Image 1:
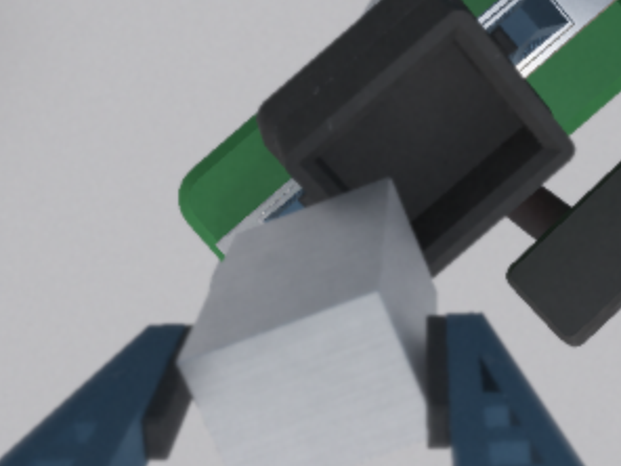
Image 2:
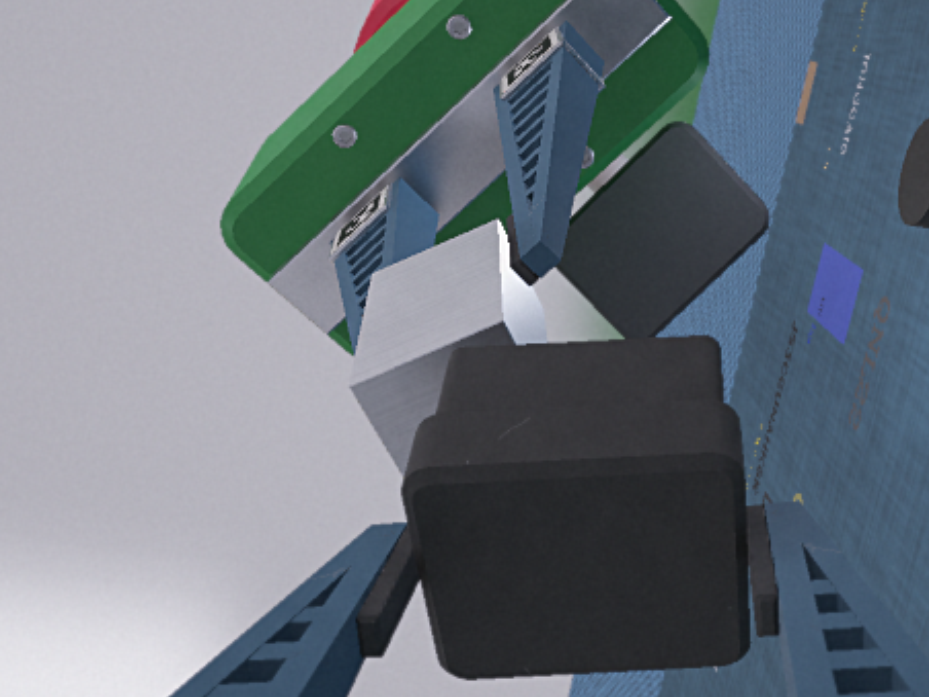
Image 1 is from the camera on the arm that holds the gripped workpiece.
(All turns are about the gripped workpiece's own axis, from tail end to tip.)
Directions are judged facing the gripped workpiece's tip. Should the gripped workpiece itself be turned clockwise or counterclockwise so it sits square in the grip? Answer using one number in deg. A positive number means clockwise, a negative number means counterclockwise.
-19

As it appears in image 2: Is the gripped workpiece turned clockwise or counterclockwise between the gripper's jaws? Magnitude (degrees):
clockwise, 19 deg

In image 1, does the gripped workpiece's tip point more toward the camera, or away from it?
away
